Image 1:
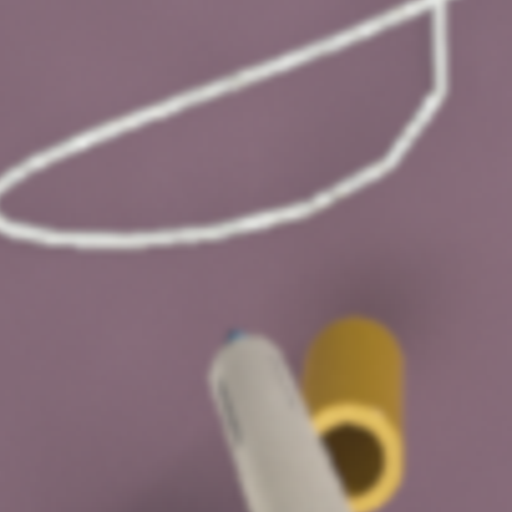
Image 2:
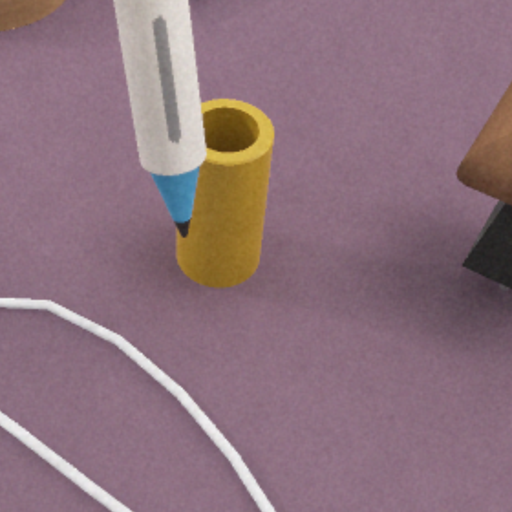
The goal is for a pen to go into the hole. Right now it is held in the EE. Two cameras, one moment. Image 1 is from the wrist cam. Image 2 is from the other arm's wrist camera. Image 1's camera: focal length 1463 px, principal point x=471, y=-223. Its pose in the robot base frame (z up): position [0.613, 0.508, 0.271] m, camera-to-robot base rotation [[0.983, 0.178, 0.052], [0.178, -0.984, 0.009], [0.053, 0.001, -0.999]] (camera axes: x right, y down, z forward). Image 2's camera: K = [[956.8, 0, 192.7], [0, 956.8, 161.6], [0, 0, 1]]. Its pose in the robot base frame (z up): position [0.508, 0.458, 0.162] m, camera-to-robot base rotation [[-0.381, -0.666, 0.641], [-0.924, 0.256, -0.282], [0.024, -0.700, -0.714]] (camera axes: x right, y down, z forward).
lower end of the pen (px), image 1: x=232, y=332
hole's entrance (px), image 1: x=347, y=460
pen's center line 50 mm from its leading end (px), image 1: x=287, y=478
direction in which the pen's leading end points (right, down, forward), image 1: [-0.30, 0.00, 0.96]
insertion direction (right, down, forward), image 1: [-0.05, 0.00, 1.00]
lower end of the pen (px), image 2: x=184, y=235
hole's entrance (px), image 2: x=226, y=129
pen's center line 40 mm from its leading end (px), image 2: x=153, y=20
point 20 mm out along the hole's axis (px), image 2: x=232, y=46
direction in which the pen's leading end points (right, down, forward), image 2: [0.11, 0.83, 0.55]
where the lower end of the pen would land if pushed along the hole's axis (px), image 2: x=184, y=236
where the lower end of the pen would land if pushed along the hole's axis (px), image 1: x=232, y=331

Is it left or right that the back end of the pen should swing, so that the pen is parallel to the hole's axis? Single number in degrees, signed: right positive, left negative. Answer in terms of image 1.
-14.0

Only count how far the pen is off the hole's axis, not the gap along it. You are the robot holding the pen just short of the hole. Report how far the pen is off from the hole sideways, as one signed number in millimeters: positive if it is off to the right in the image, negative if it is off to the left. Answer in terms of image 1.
-21.3 mm

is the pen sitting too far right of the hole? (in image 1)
no

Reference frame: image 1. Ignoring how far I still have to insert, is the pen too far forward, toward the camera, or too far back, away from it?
It's too far forward.

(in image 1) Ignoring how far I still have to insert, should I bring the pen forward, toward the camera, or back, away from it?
I should bring it back.

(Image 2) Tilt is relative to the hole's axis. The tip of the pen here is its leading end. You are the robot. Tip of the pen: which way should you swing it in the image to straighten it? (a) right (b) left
b

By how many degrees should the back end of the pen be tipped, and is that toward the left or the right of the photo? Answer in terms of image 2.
8.0°, toward the right.
